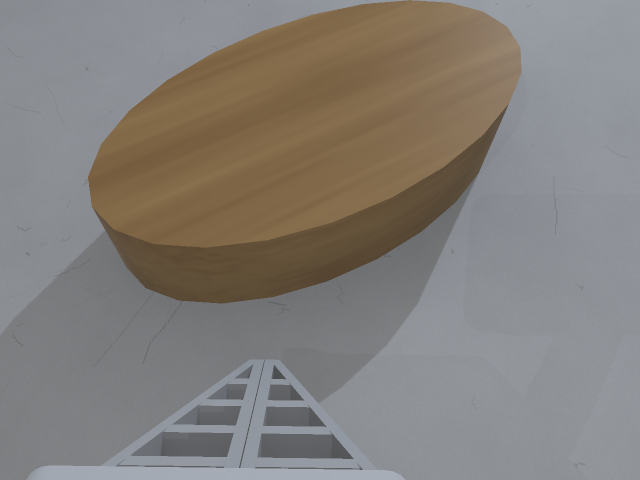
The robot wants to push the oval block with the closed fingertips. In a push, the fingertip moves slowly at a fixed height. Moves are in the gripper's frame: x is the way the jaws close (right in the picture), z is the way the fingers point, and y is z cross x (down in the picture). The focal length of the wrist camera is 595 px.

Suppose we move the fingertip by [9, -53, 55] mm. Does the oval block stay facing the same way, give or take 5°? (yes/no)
no

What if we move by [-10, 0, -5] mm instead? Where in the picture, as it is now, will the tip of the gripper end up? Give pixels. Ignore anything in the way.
[219, 383]

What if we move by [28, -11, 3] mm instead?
[384, 326]
